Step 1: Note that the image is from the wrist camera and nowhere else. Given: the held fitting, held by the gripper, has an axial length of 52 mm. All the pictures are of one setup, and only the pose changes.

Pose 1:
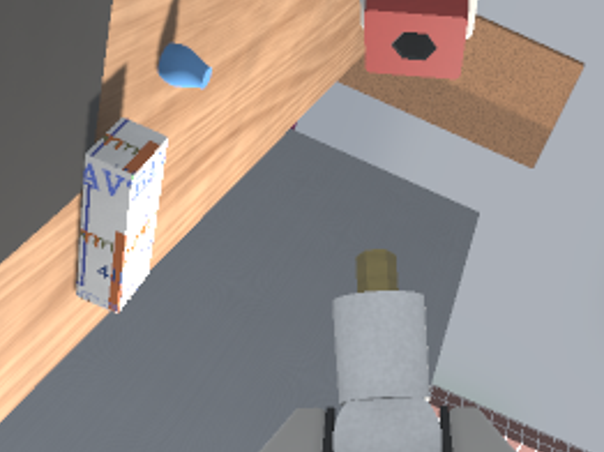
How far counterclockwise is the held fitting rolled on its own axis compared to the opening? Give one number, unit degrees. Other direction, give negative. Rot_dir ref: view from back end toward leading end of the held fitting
0

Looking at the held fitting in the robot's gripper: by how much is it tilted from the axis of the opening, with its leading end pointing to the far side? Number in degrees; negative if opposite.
-6

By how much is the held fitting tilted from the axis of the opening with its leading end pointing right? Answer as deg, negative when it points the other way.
-9

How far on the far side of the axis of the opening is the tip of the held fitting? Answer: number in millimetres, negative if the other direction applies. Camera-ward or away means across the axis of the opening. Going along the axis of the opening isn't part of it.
9.1

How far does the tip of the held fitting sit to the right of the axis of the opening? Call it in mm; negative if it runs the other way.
-2.8

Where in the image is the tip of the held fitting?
[375, 255]

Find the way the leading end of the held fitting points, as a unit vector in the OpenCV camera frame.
[-0.06, -0.98, 0.21]

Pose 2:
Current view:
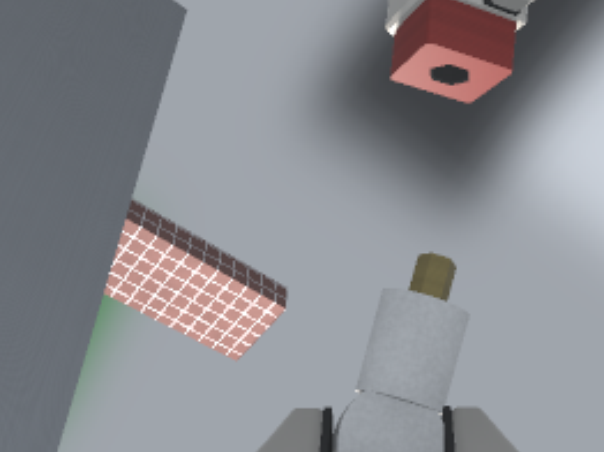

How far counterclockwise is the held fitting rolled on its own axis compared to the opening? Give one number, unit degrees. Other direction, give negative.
15

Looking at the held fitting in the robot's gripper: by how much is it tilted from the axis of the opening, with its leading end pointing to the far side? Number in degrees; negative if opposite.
4

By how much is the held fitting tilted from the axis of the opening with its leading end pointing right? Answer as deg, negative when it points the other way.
9

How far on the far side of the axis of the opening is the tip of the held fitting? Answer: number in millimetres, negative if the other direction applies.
-1.9

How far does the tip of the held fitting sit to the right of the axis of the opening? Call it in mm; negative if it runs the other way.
0.8

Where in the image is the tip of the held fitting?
[437, 260]

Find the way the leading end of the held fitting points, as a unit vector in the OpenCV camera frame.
[0.26, -0.94, 0.20]

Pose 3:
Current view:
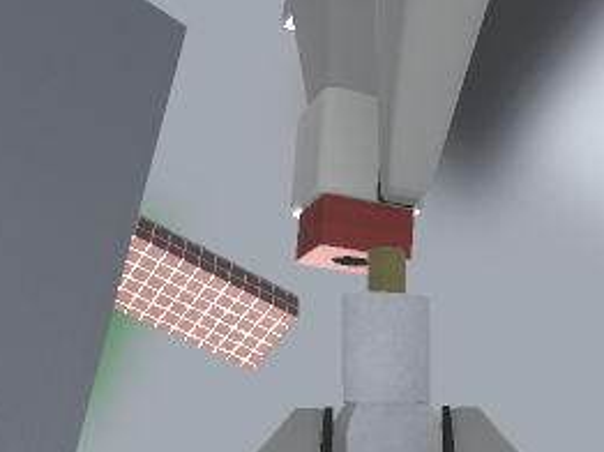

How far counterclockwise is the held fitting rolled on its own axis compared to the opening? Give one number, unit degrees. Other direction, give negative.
-1

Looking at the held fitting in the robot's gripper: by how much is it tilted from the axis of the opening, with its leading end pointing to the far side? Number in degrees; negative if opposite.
-1

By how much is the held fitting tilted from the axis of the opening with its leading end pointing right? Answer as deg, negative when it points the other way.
-4

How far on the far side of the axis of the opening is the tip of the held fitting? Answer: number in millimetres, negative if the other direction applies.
-10.5

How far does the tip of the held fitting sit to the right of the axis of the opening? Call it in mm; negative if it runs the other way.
5.0

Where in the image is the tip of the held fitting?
[386, 250]

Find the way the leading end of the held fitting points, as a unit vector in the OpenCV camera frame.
[0.00, -1.00, 0.09]

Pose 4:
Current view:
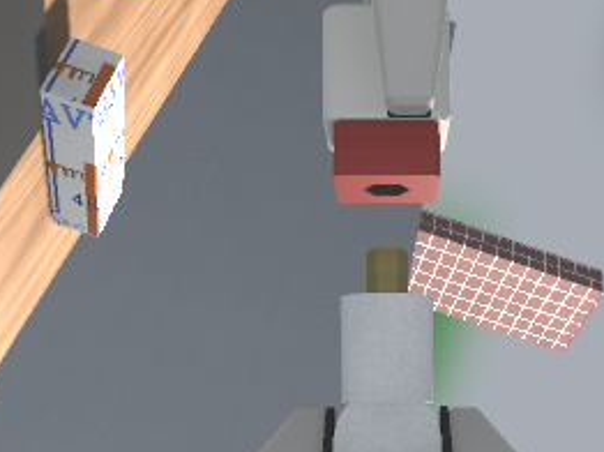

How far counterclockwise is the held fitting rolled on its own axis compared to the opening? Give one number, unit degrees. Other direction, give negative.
0

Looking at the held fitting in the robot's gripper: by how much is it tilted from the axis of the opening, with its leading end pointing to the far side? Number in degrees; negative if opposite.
0

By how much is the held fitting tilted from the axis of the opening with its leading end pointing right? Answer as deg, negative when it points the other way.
0

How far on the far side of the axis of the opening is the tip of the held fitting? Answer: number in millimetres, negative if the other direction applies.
0.0

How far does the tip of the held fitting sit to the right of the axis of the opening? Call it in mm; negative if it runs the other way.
0.0

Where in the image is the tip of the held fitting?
[386, 250]

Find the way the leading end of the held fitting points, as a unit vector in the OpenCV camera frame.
[0.00, -1.00, 0.09]
